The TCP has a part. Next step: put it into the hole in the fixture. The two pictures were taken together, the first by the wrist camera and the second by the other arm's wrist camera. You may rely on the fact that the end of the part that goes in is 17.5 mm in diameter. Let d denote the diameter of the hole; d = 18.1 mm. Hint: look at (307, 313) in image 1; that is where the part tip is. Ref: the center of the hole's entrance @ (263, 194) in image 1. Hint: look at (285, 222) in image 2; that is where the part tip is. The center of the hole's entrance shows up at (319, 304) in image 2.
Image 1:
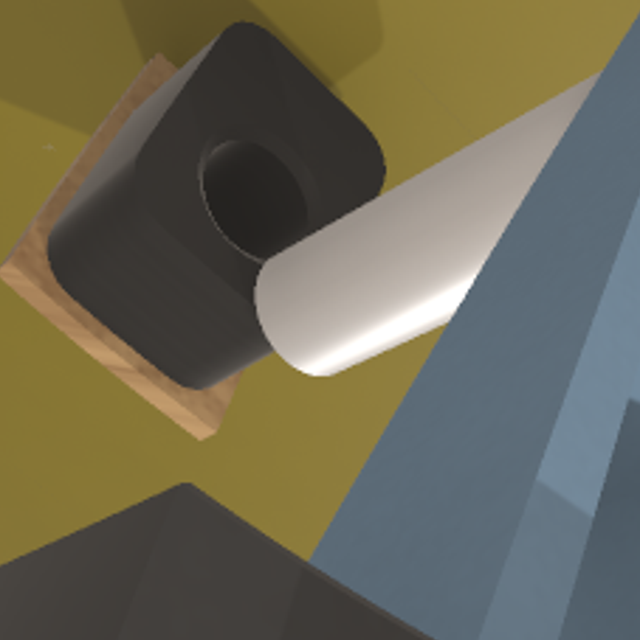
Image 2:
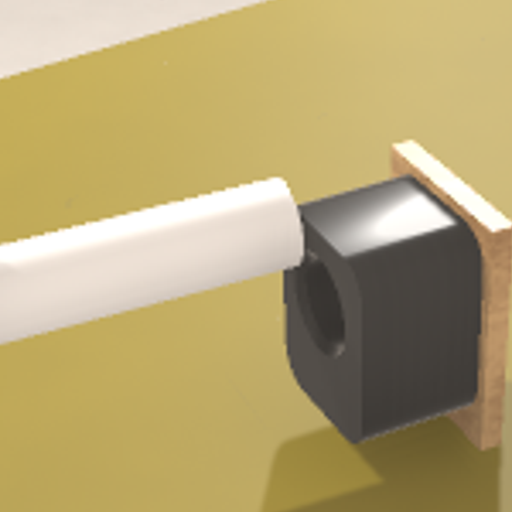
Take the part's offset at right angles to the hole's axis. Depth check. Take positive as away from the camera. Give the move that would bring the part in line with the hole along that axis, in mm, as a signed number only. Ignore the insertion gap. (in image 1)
+5.9
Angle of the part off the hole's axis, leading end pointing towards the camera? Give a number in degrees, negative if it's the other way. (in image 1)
1
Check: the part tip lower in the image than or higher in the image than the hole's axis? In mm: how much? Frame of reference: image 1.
16.5 mm lower
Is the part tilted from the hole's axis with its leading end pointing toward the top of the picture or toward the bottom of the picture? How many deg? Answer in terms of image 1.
2° up
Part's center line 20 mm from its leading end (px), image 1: (407, 262)
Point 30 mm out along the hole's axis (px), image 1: (403, 95)
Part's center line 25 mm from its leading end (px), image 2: (167, 252)
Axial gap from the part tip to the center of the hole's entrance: 0.5 mm
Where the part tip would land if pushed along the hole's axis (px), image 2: (287, 222)
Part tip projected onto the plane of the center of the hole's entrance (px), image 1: (304, 314)
